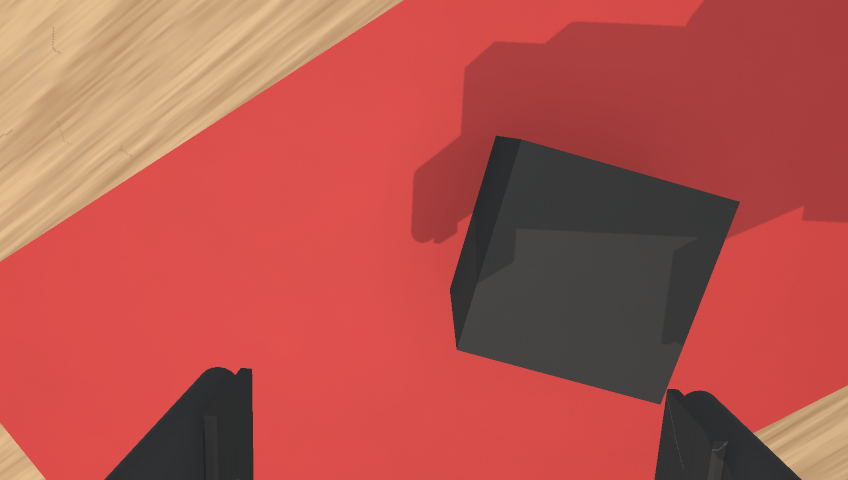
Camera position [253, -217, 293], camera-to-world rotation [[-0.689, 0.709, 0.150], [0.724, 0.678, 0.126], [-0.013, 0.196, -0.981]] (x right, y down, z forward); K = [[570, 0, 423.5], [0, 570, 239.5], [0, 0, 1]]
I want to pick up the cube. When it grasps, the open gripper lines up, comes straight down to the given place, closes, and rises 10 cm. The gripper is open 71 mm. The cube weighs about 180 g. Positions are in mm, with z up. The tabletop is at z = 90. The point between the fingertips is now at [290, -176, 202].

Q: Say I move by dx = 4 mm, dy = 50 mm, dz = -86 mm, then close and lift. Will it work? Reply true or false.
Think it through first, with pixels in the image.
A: Open fingertips: [438, 398] and [649, 409]
Their height above the table: 26 mm
Way in: clear.
Between the pads: nothing. They close 6 mm to the side of it.
Answer: false

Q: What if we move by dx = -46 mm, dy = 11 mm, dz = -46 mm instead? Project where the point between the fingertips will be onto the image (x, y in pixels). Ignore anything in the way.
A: [611, 245]

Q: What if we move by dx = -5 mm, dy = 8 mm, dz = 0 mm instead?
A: [506, 450]
